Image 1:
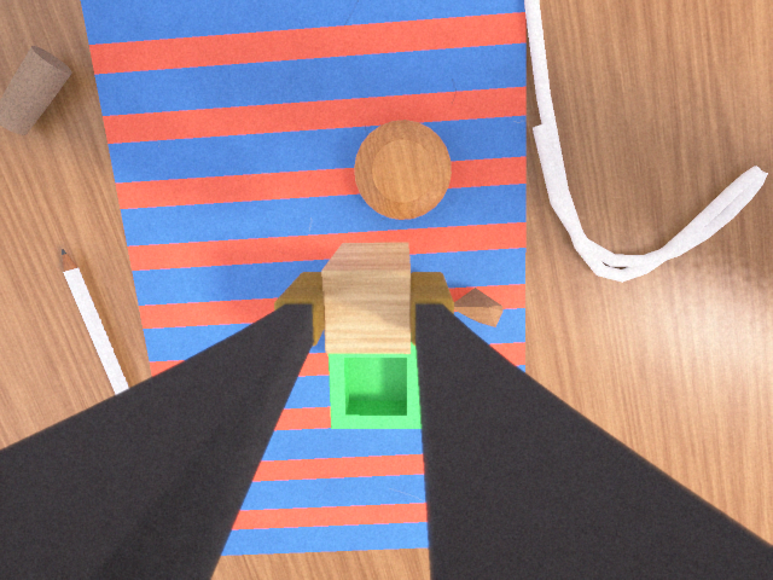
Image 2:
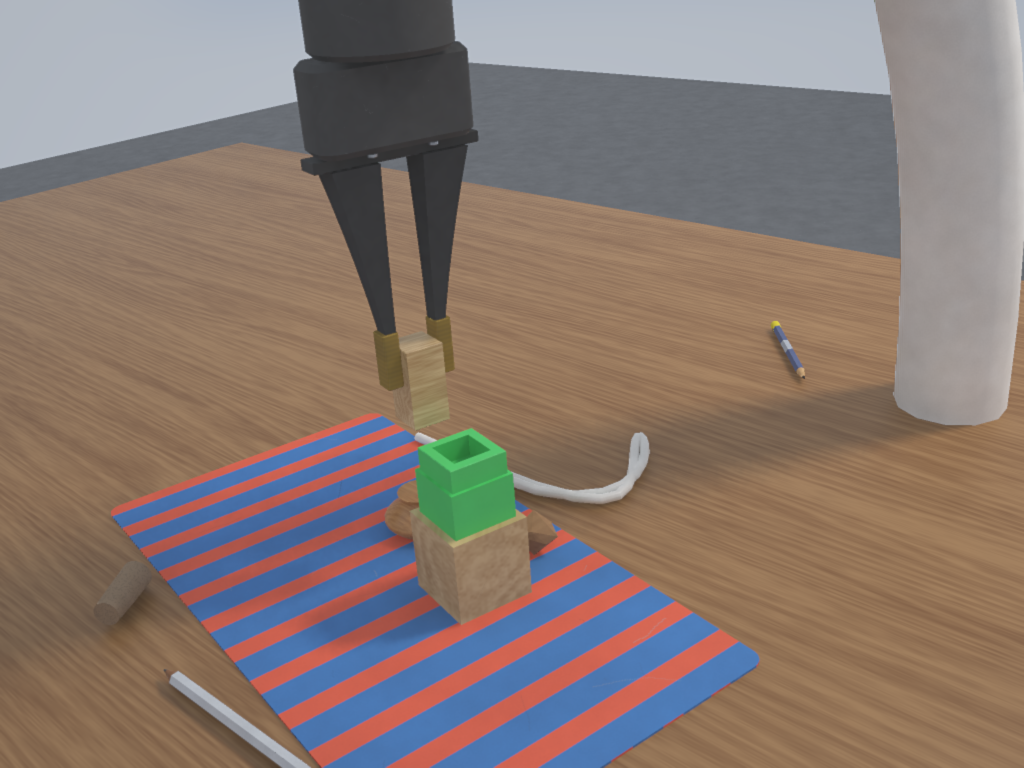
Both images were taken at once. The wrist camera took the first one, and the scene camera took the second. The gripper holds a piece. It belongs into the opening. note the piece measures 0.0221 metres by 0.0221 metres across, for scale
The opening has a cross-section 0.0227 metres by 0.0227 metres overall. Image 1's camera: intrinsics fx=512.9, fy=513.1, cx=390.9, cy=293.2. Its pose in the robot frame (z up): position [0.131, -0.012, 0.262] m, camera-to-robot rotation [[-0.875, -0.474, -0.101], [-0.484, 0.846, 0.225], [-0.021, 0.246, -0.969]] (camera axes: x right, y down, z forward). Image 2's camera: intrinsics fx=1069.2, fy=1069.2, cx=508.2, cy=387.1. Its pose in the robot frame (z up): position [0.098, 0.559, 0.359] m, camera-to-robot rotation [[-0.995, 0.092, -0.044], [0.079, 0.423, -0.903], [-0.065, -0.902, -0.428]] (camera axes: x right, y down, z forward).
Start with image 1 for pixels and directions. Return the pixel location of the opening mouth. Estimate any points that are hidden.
(376, 386)
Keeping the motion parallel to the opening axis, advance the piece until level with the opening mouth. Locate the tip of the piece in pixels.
(376, 273)
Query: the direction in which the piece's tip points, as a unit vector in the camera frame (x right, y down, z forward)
[0.02, -0.25, 0.97]
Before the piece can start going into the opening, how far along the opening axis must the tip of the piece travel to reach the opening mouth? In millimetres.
2 mm
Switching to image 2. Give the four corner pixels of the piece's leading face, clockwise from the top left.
(395, 417), (429, 405), (449, 418), (415, 431)
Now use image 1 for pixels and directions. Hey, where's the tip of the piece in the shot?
(376, 274)
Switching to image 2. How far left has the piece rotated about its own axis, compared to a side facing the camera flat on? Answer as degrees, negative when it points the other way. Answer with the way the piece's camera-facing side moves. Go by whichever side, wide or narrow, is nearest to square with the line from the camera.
-27
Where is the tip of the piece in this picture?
(422, 418)
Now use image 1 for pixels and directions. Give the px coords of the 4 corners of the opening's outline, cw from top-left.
(343, 357), (407, 357), (407, 415), (345, 415)
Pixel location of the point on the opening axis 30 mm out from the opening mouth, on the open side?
(371, 428)
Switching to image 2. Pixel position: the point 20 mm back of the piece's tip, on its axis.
(419, 385)
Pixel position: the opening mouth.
(461, 448)
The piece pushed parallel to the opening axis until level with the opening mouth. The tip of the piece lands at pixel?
(423, 420)
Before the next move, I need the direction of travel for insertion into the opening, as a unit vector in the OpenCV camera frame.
[0.06, 0.90, 0.43]
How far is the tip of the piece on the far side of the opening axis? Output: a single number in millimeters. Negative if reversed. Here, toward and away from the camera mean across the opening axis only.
38
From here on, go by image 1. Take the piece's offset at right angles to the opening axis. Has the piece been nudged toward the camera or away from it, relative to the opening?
Toward it
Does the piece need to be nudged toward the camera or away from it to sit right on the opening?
Away from it
